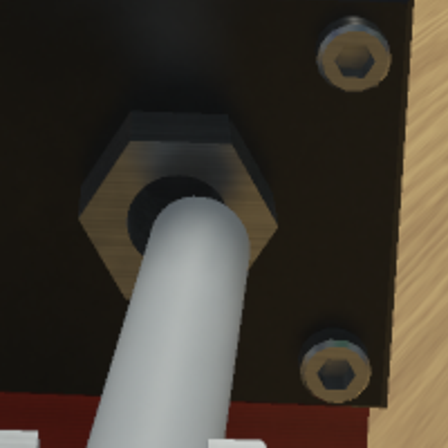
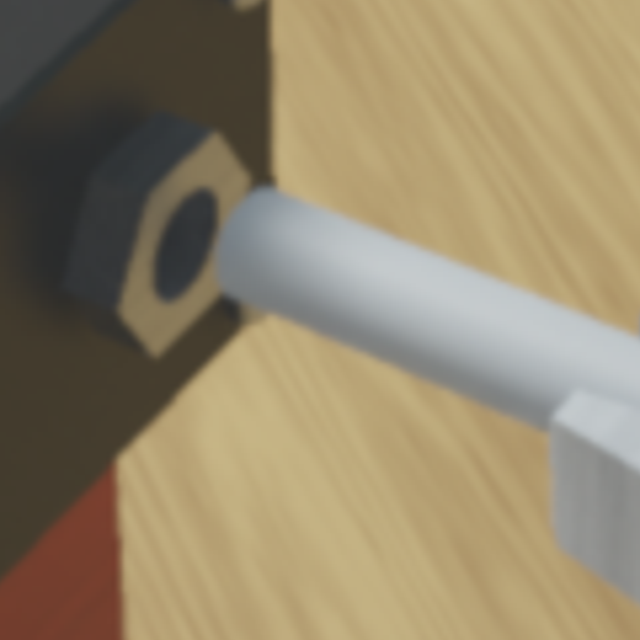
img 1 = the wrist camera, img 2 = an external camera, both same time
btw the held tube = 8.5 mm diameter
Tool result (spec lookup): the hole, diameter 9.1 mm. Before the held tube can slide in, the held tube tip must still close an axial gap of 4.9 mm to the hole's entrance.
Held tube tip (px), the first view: [199, 246]
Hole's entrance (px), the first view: [178, 222]
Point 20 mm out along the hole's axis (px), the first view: [185, 385]
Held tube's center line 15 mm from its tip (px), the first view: [178, 345]
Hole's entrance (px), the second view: [185, 245]
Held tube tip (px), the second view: [254, 243]
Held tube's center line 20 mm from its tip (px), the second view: [468, 333]
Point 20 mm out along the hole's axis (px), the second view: [422, 339]
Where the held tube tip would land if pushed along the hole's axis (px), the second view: [197, 221]
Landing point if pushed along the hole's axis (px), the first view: [197, 212]

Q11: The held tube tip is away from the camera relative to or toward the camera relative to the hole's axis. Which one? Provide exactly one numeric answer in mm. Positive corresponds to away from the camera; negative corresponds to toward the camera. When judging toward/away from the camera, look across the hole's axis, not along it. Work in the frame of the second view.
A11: 0

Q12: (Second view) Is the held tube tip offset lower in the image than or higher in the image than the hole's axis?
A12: Higher

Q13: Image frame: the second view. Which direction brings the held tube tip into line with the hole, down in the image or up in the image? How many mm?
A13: Down, 2 mm

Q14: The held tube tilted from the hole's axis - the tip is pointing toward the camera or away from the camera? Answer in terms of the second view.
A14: Away

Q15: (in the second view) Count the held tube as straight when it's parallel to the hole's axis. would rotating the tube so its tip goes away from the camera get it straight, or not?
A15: no

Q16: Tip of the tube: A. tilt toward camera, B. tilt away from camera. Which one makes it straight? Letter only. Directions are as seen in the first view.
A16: A

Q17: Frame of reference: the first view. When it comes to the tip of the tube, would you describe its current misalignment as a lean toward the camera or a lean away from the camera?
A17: Away

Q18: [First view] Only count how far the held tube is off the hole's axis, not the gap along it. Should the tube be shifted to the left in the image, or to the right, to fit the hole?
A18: It should be shifted to the left.

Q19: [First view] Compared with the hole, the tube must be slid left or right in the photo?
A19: Left
